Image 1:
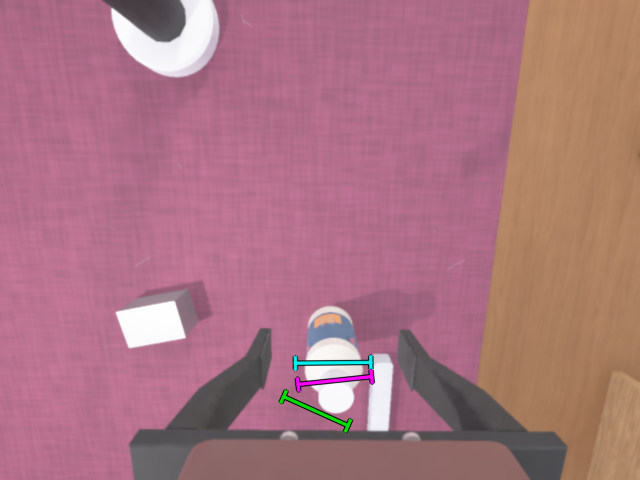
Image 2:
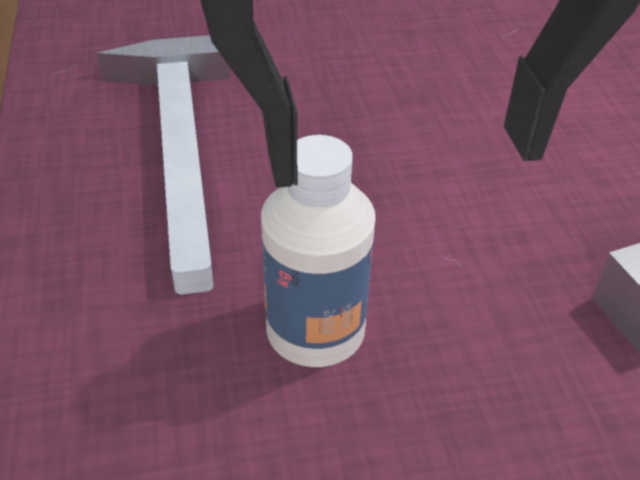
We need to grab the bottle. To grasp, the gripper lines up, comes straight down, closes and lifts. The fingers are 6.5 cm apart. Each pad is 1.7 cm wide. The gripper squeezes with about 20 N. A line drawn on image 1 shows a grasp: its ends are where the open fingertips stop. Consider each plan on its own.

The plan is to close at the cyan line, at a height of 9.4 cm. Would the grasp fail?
Yes.

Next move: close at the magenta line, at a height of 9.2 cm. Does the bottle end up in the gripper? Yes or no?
Yes

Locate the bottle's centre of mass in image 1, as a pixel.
[332, 350]
